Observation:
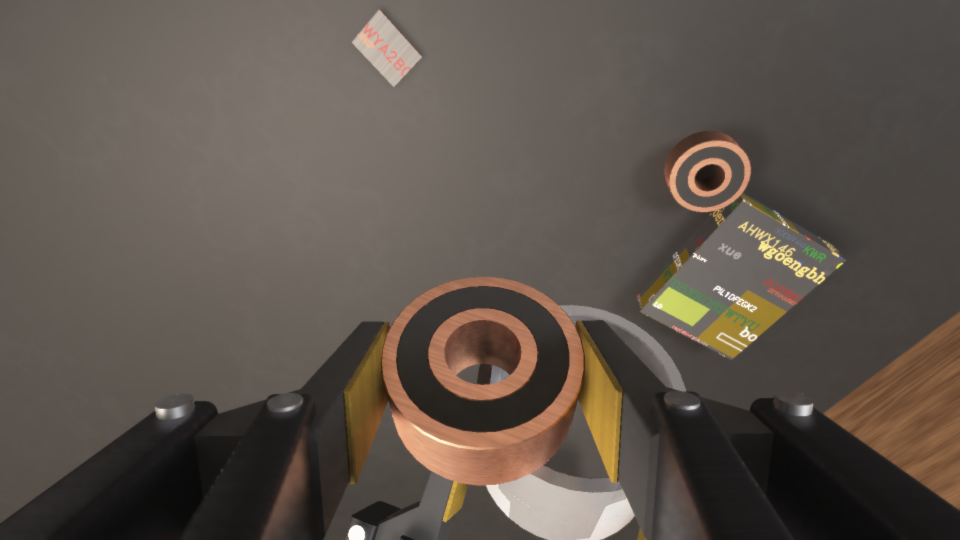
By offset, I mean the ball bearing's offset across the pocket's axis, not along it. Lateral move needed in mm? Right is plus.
21.8 mm
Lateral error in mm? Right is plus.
-21.8 mm
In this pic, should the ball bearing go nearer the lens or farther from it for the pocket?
Farther
